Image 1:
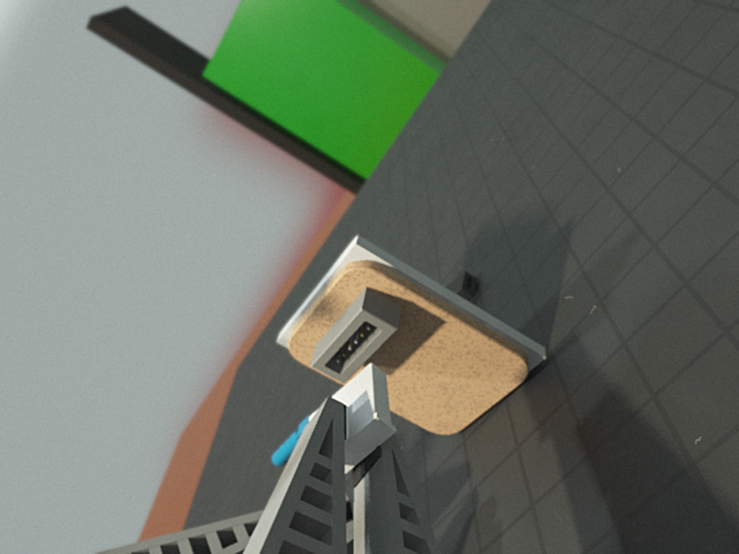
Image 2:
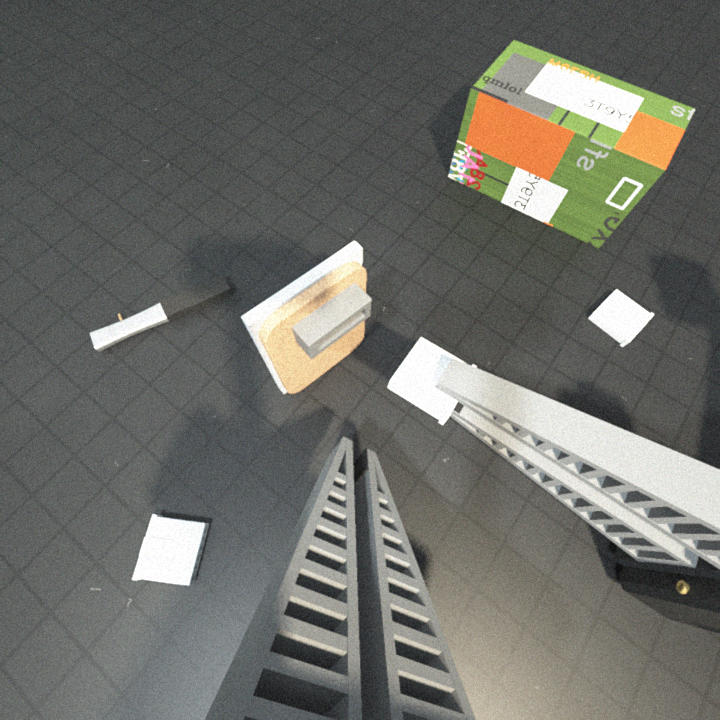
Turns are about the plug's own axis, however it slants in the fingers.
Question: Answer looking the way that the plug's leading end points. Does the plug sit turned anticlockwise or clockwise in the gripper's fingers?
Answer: Clockwise
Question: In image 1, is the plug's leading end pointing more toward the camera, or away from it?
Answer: Away
